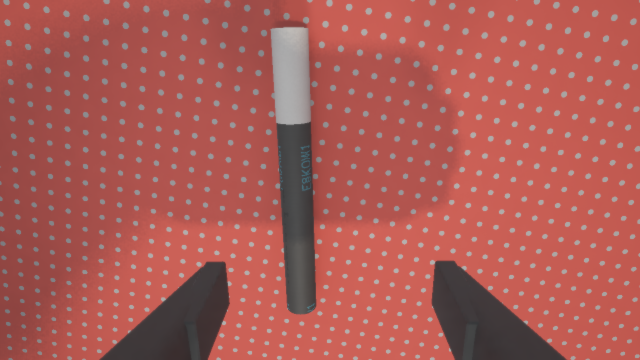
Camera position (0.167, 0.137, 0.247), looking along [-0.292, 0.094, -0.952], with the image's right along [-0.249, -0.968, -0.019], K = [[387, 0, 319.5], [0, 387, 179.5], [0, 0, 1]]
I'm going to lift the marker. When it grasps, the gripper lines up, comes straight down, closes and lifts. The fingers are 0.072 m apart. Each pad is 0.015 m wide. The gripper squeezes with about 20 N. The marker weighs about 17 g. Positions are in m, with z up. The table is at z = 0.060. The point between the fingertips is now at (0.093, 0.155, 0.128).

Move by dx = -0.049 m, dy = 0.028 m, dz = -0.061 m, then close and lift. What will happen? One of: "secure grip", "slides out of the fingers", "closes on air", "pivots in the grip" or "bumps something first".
secure grip
